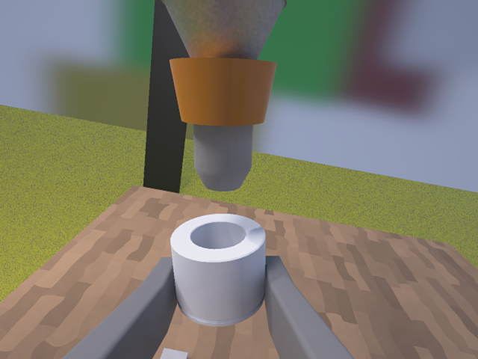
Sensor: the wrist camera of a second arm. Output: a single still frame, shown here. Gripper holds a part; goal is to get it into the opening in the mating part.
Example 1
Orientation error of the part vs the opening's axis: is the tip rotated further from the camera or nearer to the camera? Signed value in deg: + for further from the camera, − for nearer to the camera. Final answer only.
-1
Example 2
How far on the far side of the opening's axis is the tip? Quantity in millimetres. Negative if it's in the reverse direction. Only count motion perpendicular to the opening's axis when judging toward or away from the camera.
+0.4
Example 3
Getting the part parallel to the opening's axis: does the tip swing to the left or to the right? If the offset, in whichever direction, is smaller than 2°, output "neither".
right
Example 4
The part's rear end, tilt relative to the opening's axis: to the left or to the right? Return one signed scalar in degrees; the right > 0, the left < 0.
+3
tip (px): x=222, y=185
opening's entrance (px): x=218, y=233
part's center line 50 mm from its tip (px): x=224, y=17
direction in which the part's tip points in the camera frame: [-0.02, 0.95, 0.30]
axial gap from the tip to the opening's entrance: 17.7 mm
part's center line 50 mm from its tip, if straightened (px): x=215, y=16
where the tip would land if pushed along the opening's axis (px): x=224, y=232
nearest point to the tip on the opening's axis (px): x=215, y=186
